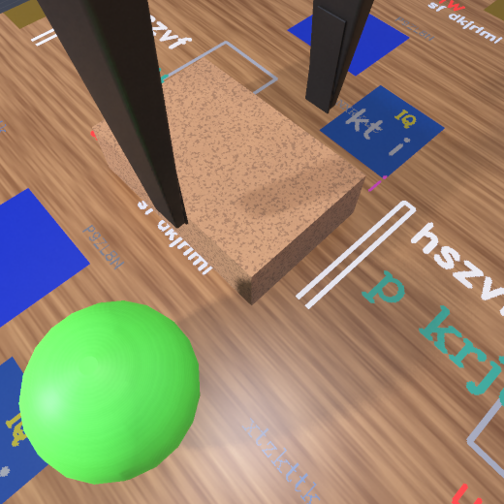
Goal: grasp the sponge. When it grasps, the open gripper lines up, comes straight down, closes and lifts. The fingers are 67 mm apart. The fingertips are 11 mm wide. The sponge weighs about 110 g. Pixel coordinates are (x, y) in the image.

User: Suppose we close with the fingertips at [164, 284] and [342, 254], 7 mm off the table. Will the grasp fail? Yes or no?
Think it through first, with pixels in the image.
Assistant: Way in: clear.
The fingers overlap it by 18 mm from their tips.
They meet a corner or a slope.
That's too steep for friction to hold.
Answer: Yes
